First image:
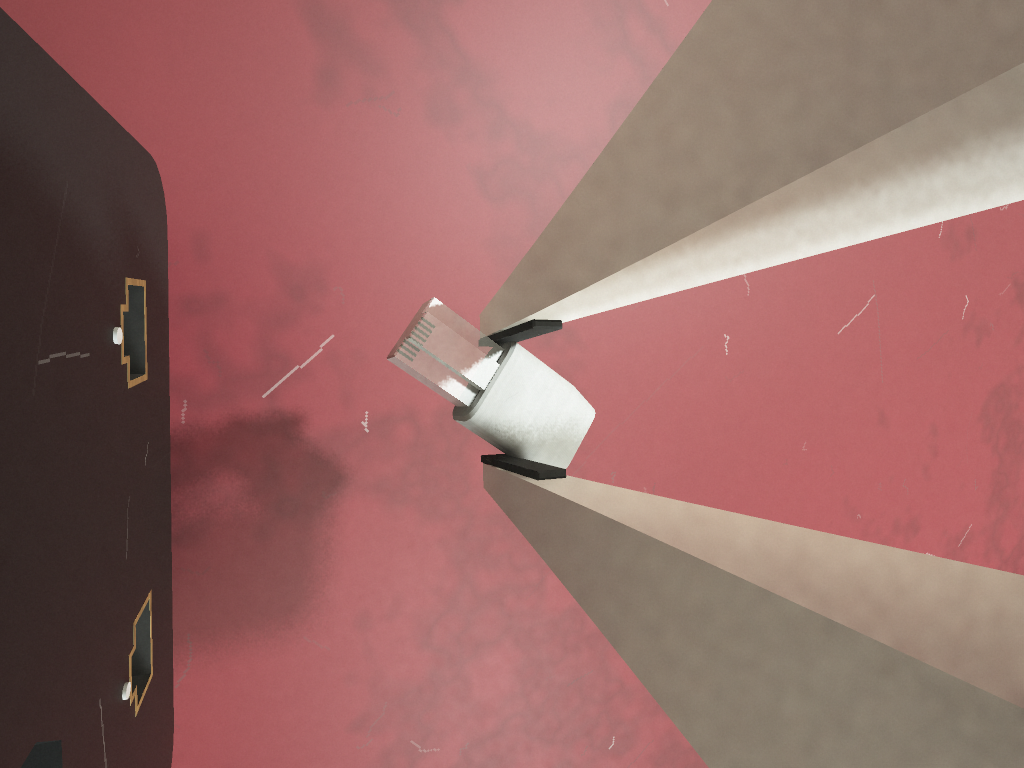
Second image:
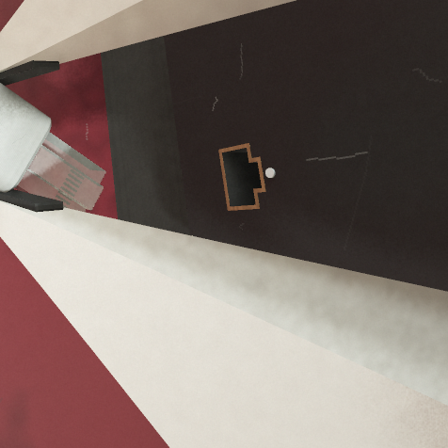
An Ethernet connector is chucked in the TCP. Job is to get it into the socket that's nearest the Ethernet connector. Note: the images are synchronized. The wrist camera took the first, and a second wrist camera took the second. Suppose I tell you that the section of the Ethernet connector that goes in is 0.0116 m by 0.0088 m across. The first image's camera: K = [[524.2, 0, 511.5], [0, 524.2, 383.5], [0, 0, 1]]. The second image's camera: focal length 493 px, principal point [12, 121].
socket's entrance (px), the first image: [137, 332]
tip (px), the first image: [409, 327]
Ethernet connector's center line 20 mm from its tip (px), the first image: [503, 394]
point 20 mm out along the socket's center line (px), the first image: [299, 339]
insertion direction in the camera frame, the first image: [-0.93, -0.02, -0.37]
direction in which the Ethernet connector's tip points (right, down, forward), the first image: [-0.77, -0.55, -0.33]
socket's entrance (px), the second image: [238, 177]
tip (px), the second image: [85, 196]
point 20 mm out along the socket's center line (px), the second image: [163, 180]
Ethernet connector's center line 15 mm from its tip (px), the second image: [24, 155]
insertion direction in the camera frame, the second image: [0.93, 0.02, 0.36]
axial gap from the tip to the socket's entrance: 36.5 mm
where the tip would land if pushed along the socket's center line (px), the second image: [228, 190]
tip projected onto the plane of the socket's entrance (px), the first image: [143, 312]
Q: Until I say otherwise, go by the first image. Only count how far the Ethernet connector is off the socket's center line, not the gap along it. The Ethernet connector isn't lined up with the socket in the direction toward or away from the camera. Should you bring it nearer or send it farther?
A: Nearer
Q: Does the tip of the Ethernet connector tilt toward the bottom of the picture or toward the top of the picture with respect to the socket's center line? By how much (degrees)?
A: 32.6° up
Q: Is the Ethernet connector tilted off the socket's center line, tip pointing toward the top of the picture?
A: yes
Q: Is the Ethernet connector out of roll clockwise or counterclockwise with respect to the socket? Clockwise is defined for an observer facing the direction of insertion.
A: clockwise
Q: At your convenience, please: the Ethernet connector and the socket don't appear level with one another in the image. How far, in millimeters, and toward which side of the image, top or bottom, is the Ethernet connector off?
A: Toward the top, 2.6 mm
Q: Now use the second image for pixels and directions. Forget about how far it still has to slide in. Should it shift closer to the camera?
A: Yes
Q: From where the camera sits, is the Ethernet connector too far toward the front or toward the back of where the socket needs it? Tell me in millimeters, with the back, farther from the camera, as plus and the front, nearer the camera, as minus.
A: +3.1 mm
